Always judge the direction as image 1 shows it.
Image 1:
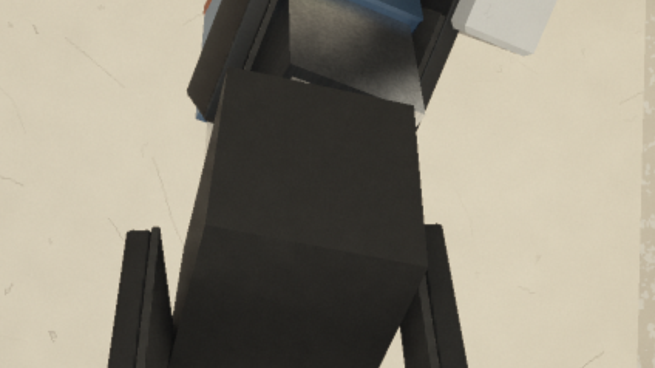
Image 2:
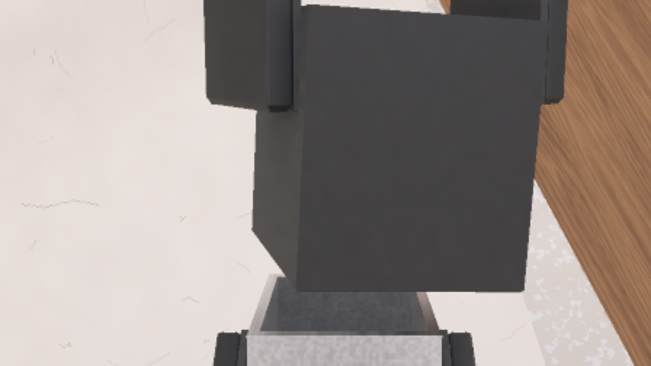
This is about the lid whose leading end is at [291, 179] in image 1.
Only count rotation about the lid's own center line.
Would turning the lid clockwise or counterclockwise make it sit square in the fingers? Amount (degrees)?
counterclockwise, 14°
